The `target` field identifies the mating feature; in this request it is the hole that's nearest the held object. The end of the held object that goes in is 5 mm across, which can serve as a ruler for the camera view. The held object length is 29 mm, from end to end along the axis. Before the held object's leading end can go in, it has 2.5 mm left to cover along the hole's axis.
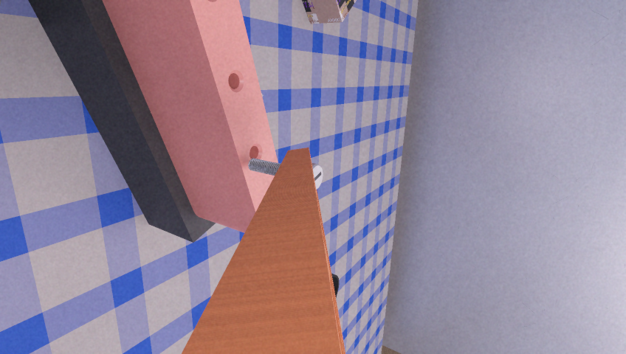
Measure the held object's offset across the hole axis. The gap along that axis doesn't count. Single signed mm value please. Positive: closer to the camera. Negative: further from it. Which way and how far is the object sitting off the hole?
4

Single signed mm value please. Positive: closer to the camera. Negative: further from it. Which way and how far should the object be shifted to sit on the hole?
-4
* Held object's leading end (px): [252, 164]
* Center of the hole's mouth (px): [256, 153]
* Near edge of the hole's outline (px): [251, 152]
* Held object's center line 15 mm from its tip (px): [283, 170]
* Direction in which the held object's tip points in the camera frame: [-0.84, -0.18, 0.51]
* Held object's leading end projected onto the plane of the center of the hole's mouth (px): [247, 163]
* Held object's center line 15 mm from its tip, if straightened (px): [283, 170]
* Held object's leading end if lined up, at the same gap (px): [260, 154]
